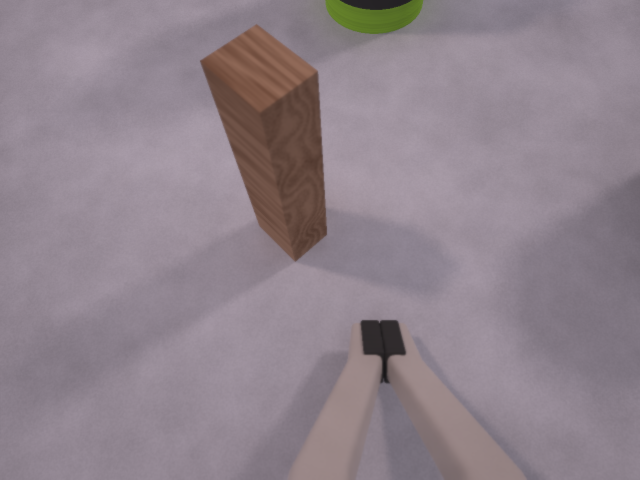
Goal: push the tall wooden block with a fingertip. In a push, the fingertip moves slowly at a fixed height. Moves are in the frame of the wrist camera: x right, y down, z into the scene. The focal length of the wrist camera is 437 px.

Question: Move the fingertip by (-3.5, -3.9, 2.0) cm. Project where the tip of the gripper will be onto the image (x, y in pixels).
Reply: (289, 231)

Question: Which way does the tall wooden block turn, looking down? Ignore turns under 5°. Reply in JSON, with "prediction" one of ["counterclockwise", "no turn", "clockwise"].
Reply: {"prediction": "clockwise"}

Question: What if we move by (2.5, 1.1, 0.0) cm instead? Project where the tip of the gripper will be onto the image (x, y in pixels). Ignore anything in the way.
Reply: (444, 363)
